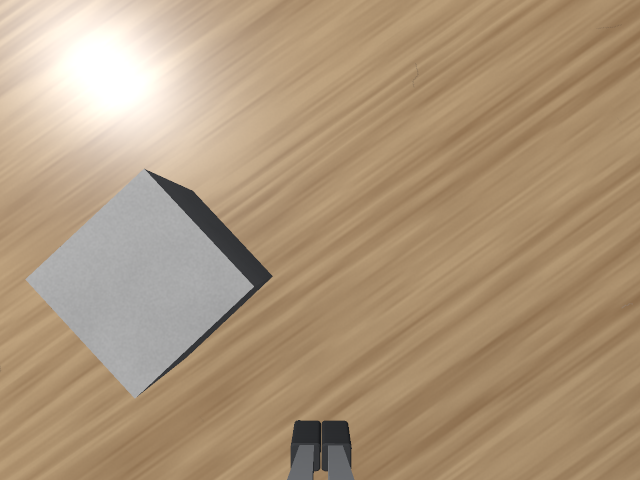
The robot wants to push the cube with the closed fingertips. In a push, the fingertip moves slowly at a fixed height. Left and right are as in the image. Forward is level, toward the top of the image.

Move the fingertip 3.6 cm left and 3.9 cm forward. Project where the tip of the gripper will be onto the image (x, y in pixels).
(210, 309)

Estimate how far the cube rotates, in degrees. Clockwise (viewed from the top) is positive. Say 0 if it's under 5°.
0

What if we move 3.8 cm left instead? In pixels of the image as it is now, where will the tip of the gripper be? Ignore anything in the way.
(202, 432)

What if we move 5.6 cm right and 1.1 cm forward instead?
(493, 398)

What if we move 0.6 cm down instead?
(321, 424)
